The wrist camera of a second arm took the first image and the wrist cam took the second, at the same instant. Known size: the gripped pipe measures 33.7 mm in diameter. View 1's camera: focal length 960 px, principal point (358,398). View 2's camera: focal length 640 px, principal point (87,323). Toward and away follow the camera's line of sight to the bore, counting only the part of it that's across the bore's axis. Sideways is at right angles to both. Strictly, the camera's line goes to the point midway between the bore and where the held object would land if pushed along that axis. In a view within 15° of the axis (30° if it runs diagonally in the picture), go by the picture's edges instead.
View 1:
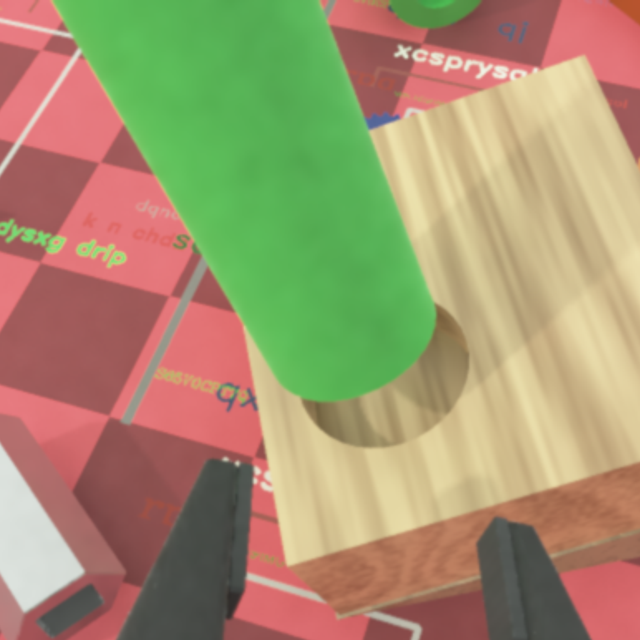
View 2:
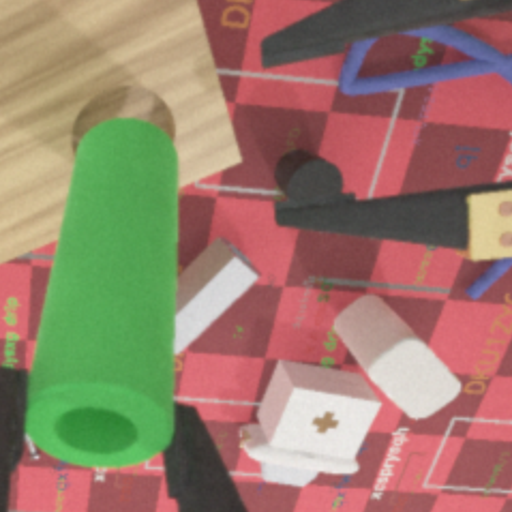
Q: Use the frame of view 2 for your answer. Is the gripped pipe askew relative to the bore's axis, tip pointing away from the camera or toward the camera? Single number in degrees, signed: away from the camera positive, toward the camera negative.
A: -3
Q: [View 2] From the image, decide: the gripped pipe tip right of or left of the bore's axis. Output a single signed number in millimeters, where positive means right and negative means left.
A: -1.9
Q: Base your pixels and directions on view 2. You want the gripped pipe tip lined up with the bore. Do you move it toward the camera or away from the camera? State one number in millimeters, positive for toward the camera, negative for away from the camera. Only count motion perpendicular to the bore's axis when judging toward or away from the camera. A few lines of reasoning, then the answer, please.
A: View 2: tip at (126,164), bore at (123,137)
View 1: tip at (350,332), bore at (381,367)
Let g be the gap along the axis, d the offset away from view 2's camera, and s the offset to the right in view 2
s ≈ -1.9 mm
In view 2 it looks 8.1 mm out along the axis: 0.45 g + 0.89 d + 0.01 s = 8.1
In view 1 it looks -2.5 mm across the axis (right is positive): -0.98 d - 0.22 s = -2.5
Solving: g = 12.2 mm, d = 3.0 mm
Final answer: 3.0
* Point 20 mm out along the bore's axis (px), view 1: (357,316)
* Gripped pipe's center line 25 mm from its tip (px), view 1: (303,235)
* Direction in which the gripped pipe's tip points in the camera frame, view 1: [0.32, 0.63, 0.71]
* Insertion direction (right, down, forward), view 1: [0.25, 0.44, 0.86]
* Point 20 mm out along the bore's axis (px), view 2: (133,165)
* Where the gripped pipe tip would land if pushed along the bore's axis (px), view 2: (121,147)
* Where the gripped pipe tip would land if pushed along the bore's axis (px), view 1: (366,362)
